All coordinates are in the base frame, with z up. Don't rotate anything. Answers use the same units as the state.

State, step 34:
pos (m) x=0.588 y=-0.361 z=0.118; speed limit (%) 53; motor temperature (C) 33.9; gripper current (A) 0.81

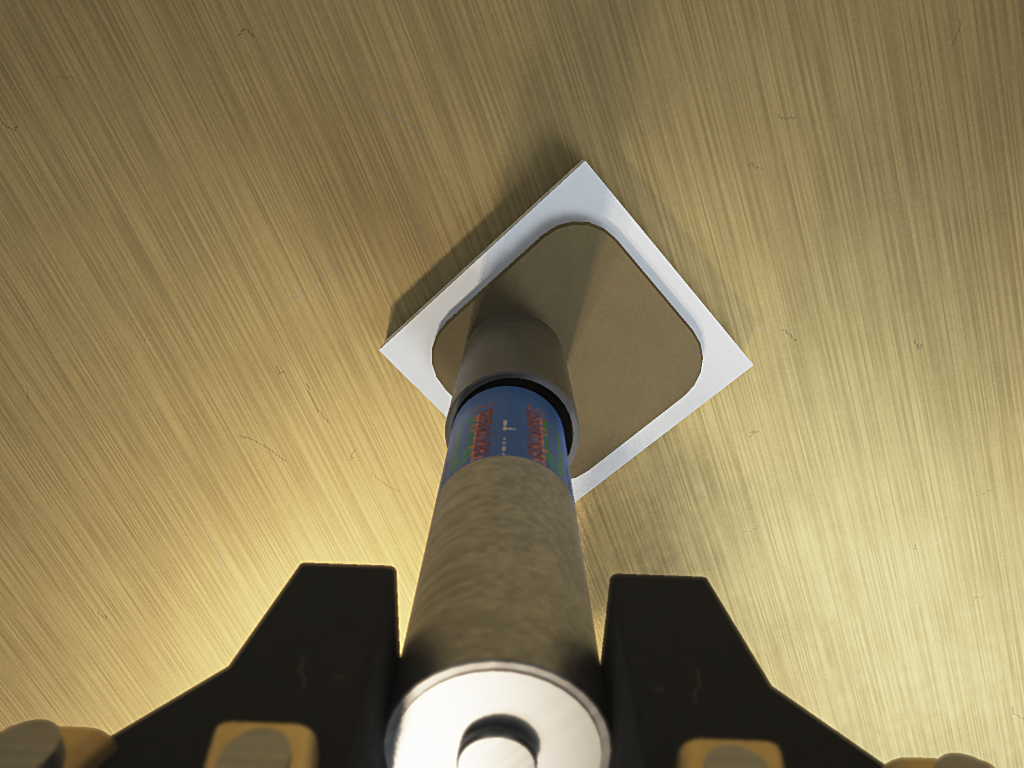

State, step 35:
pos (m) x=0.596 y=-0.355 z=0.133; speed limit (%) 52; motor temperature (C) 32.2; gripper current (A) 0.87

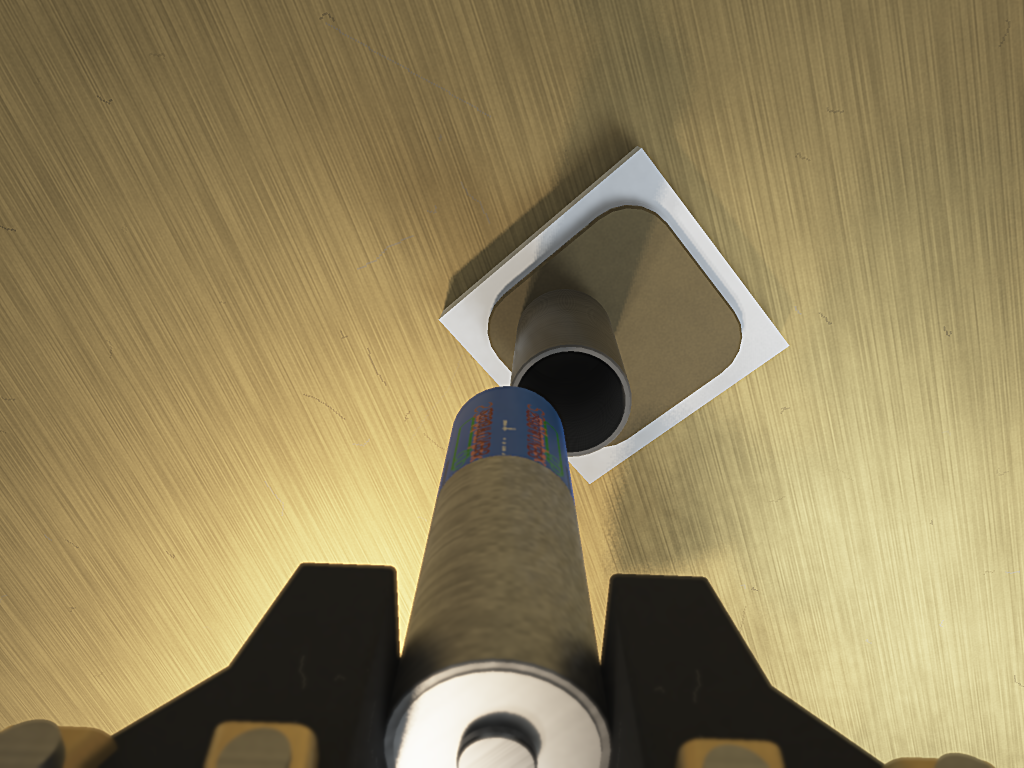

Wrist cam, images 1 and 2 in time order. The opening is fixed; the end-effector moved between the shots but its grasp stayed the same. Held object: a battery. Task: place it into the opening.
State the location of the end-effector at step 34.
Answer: x=0.588 y=-0.361 z=0.118

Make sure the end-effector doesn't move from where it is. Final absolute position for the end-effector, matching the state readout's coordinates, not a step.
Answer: x=0.596 y=-0.355 z=0.133
